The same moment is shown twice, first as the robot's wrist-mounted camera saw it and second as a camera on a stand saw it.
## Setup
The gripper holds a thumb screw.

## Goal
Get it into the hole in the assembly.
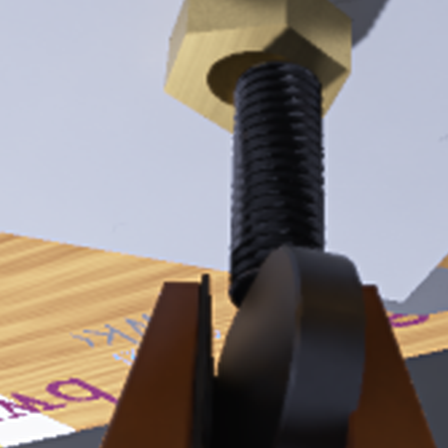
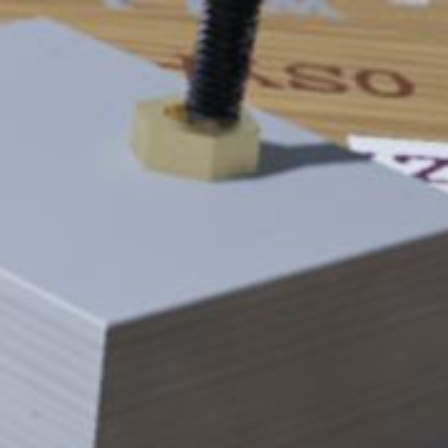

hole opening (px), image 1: (256,82)
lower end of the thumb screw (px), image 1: (278,88)
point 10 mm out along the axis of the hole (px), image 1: (250,175)
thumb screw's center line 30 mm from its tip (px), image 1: (276,389)
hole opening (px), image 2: (197,114)
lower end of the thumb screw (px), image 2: (211,115)
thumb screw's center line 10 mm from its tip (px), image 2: (225,40)
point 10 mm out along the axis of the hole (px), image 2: (206,40)
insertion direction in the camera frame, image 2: [-0.11, 0.87, 0.49]
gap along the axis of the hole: 0 mm
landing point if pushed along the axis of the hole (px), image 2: (210,118)
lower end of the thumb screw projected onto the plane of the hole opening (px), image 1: (279,83)
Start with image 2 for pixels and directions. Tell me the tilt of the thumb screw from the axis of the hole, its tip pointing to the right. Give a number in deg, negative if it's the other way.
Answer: -4
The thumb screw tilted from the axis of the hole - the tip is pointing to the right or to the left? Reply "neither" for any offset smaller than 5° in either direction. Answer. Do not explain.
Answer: neither
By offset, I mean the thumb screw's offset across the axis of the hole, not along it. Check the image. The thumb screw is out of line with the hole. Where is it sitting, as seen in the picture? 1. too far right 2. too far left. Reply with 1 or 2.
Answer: 1
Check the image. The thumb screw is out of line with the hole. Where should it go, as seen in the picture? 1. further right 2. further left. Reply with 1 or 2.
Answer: 2
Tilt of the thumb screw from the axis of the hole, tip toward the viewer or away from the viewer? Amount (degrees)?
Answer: toward, 4°
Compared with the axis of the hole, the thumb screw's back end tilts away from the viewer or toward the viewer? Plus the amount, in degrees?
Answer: away, 4°
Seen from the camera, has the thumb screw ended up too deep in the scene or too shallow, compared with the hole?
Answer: Too shallow
